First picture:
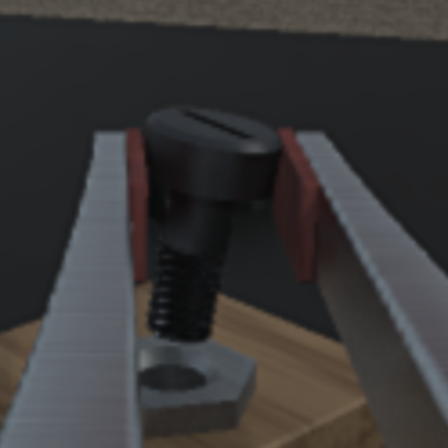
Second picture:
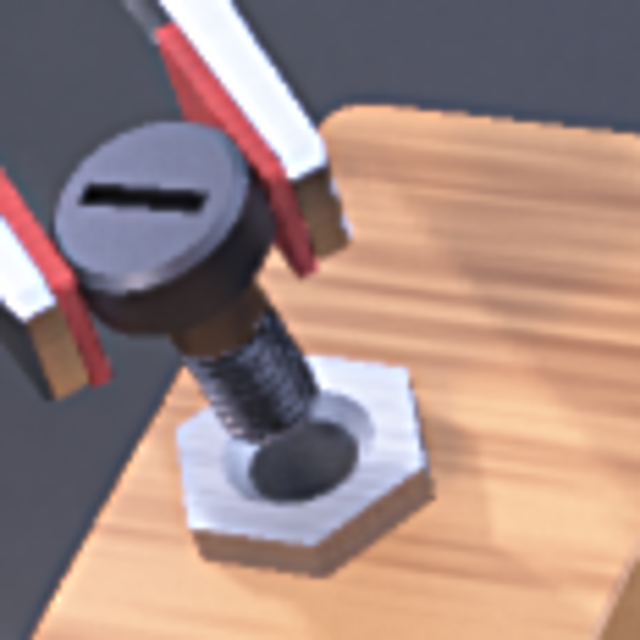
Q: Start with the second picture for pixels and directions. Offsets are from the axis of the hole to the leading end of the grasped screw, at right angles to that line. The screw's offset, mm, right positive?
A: -0.9 mm
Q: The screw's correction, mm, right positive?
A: 0.9 mm
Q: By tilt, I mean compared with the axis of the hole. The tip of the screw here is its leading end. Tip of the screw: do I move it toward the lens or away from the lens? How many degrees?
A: Toward the lens, 3°
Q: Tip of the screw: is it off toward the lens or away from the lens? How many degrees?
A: Away from the lens, 3°
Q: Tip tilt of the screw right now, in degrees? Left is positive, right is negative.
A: -8°
